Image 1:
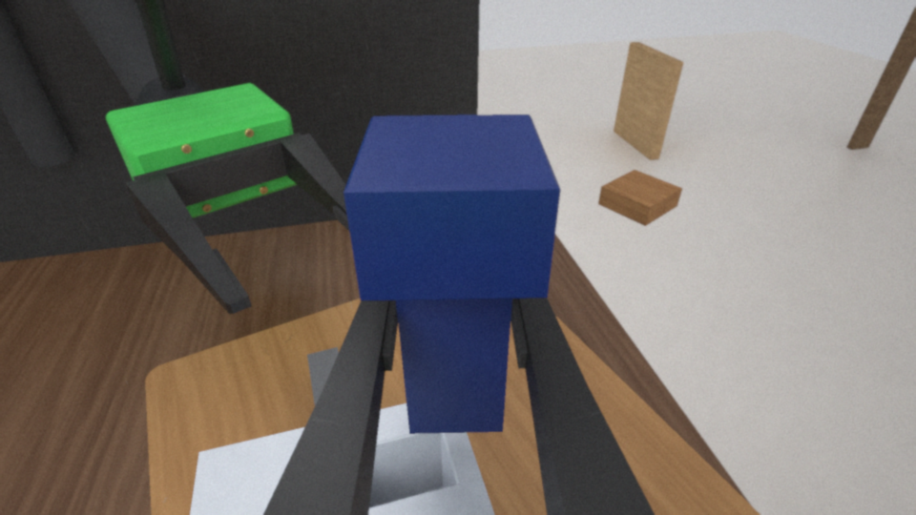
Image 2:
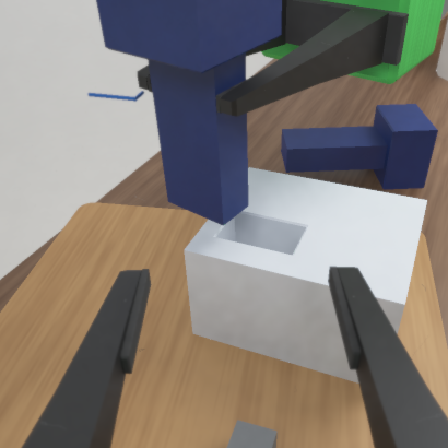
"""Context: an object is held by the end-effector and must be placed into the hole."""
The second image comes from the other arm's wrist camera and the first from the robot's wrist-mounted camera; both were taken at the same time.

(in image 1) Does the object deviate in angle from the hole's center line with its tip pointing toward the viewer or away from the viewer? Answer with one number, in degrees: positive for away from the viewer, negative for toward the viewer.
-1
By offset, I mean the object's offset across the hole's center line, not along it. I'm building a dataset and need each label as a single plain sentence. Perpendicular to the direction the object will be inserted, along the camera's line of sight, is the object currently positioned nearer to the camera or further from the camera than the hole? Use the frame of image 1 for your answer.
It is positioned further from the camera.
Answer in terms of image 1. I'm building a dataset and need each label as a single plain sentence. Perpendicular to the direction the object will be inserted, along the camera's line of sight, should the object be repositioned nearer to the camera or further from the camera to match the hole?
It should be repositioned nearer to the camera.
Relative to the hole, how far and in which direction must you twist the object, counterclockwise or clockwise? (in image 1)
Twist it 15° counterclockwise.
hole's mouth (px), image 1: [398, 466]
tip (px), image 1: [455, 411]
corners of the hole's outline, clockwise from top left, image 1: [342, 452], [440, 427], [456, 482], [349, 512]
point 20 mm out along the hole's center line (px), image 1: [393, 435]
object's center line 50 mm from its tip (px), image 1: [454, 312]
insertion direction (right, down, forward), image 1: [0.01, 0.81, 0.59]
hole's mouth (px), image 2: [261, 230]
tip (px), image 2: [208, 203]
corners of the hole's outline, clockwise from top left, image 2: [234, 210], [306, 225], [292, 253], [215, 236]
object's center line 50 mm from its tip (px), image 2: [199, 104]
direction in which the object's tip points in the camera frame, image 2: [0.02, 0.77, 0.64]
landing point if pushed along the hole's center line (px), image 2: [209, 228]
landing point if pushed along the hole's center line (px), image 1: [456, 433]
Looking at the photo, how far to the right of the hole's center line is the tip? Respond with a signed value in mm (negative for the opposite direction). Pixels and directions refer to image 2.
-26.0
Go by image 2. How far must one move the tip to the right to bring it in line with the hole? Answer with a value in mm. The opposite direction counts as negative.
26.0
